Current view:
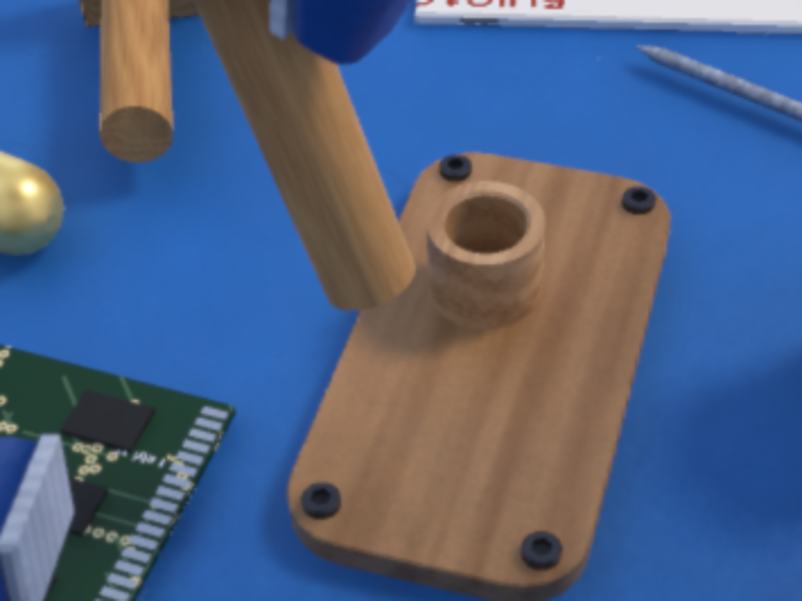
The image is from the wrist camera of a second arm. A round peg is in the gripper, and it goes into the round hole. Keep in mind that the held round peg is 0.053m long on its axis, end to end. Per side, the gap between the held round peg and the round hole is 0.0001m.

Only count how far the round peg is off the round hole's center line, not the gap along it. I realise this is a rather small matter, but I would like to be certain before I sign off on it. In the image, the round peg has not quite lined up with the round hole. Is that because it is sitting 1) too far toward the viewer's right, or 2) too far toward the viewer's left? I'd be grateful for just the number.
2
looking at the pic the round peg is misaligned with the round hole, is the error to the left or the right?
to the left
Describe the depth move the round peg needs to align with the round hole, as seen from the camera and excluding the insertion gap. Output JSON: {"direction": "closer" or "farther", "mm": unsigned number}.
{"direction": "farther", "mm": 24.1}
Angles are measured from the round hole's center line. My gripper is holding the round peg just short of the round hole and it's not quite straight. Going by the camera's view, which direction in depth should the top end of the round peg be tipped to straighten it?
Toward the camera
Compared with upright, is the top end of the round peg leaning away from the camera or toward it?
away
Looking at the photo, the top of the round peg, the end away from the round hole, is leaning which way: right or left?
left
